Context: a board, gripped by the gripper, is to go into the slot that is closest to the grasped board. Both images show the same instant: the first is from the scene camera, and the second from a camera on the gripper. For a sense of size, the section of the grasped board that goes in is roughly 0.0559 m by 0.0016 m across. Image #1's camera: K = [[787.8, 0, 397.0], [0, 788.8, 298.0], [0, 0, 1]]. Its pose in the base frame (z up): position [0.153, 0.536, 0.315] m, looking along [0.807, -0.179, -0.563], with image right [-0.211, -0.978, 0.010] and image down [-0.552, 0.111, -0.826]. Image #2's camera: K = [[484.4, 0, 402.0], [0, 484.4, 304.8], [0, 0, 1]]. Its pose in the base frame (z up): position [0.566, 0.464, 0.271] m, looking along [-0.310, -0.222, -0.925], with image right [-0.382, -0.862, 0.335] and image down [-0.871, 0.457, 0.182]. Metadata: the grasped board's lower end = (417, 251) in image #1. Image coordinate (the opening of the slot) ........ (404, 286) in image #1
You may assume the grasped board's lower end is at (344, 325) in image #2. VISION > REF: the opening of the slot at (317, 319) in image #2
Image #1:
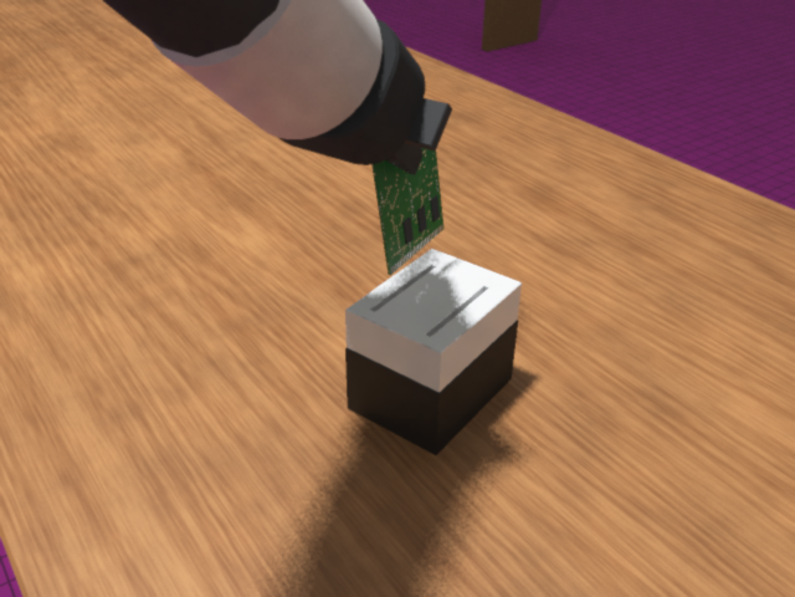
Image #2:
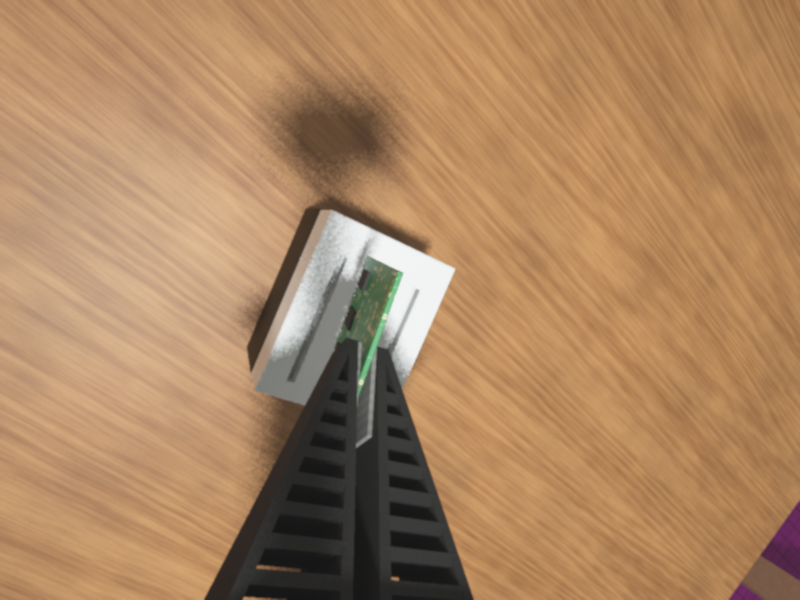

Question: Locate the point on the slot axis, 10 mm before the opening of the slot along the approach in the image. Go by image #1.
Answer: (404, 271)
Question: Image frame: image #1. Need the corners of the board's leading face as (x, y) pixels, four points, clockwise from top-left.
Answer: (388, 274), (441, 229), (443, 229), (391, 275)
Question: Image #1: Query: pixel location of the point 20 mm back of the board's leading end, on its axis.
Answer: (413, 218)
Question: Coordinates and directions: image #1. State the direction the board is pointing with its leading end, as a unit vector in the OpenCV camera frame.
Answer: [0.12, 0.85, 0.51]
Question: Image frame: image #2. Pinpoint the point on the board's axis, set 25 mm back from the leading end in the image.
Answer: (350, 340)
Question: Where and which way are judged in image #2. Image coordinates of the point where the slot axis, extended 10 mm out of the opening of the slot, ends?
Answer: (321, 324)
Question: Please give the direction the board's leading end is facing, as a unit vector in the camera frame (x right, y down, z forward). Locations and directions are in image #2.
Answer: [-0.20, -0.16, 0.97]
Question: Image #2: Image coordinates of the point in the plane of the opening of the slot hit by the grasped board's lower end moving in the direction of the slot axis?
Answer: (332, 313)
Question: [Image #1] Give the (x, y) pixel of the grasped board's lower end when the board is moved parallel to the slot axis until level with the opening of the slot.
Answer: (416, 286)
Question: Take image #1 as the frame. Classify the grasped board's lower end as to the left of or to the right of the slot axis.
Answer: right
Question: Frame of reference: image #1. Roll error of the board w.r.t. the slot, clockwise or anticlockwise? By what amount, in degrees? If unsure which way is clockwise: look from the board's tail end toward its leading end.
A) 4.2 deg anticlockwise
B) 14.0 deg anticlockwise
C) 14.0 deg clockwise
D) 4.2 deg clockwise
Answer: A
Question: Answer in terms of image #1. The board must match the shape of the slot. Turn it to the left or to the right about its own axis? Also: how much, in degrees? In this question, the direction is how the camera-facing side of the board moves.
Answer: 4.2 deg left
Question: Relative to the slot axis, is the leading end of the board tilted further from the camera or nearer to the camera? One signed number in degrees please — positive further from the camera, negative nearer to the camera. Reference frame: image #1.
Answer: -3.0
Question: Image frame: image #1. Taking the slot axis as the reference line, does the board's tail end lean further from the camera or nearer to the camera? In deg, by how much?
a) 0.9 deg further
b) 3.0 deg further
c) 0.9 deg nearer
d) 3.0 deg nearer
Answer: b
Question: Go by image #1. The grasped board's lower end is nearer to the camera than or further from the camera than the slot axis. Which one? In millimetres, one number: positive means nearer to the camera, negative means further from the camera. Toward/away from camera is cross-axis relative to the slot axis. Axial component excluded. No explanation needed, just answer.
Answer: -1.0
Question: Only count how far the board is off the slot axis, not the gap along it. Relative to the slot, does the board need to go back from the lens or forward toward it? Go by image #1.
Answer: Forward toward the lens, 1.0 mm.
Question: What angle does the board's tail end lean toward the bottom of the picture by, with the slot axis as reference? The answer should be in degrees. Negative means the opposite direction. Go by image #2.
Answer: -1.5
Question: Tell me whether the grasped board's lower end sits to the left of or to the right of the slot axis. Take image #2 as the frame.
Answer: right
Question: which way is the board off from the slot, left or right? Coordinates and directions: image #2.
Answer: right
